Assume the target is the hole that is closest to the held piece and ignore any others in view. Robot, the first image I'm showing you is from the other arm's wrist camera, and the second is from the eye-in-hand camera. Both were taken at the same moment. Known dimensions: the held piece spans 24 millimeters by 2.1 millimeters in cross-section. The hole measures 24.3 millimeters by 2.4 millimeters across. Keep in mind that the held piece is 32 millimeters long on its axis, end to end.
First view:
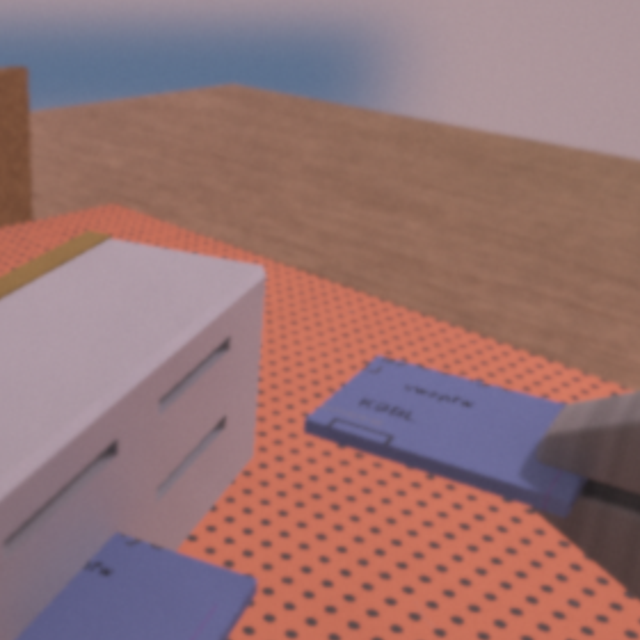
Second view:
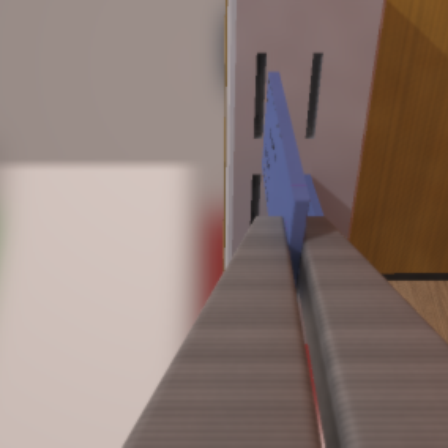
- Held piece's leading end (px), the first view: (342, 391)
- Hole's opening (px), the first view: (197, 373)
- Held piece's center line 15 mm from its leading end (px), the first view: (451, 422)
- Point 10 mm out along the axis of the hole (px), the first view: (263, 388)
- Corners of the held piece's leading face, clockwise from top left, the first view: (304, 418), (377, 354), (375, 367), (302, 432)
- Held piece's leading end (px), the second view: (269, 121)
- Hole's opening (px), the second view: (259, 97)
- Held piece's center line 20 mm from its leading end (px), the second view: (282, 195)
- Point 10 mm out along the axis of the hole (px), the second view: (264, 117)
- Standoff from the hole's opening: 20 mm
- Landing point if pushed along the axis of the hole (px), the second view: (260, 80)
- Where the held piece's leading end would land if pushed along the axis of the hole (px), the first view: (210, 360)
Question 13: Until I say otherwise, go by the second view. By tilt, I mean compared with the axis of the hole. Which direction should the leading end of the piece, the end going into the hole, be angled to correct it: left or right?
left
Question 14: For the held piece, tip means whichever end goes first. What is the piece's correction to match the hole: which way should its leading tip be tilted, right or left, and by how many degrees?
Left, 2 degrees
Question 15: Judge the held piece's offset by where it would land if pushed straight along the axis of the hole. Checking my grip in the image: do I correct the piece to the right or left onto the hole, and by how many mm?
Left, 1 mm
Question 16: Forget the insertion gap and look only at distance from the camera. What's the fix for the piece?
Move it away from the camera.
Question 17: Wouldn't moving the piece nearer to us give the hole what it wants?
No
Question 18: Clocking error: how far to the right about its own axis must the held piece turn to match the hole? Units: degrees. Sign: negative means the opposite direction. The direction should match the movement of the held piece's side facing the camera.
0
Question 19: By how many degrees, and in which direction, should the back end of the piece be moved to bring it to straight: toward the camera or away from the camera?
7°, toward the camera
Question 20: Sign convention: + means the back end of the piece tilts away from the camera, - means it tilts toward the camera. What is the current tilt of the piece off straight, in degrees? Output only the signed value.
+7
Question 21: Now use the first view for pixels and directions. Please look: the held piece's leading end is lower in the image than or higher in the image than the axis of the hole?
Higher
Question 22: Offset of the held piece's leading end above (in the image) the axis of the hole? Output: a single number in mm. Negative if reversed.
2
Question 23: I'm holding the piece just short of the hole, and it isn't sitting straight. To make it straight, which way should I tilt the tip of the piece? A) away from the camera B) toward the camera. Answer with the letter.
B
